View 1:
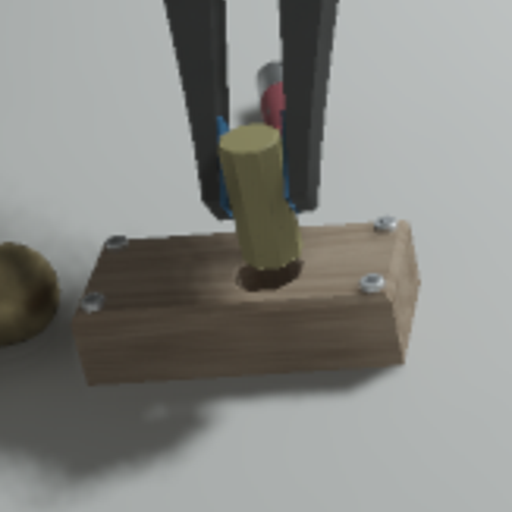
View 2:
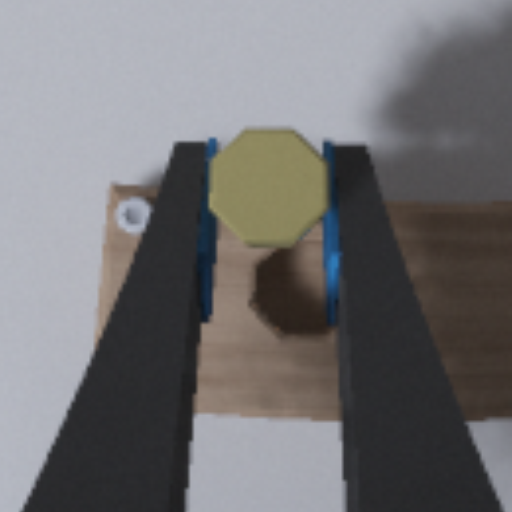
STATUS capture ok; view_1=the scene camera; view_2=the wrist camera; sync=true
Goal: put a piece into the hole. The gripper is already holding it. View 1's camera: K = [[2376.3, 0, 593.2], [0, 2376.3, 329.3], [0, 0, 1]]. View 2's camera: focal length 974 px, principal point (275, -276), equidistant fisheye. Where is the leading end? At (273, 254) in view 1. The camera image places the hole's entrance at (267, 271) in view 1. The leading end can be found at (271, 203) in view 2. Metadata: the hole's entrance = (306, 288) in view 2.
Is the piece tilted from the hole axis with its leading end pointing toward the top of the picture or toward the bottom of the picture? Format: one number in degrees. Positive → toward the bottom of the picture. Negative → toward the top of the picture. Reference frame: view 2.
0

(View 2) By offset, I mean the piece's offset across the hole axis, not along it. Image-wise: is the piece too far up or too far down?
Too far up

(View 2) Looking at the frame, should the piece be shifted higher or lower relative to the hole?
Lower

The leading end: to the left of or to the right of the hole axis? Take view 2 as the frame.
Left

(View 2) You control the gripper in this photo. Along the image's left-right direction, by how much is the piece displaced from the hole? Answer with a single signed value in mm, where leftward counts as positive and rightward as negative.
+5.8 mm

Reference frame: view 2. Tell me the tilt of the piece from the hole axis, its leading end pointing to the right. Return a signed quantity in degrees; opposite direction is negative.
0
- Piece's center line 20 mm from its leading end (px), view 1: (258, 186)
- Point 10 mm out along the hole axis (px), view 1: (260, 239)
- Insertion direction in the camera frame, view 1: [0.11, 0.83, 0.55]
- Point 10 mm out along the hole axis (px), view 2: (307, 289)
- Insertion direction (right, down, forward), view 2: [0.00, 0.53, 0.85]
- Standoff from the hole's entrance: 13.6 mm
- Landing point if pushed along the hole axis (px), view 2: (271, 208)
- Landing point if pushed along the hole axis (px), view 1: (283, 298)

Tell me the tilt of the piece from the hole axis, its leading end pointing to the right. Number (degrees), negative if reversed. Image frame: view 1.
0

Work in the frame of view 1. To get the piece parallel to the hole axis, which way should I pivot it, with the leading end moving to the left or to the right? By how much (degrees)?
0°
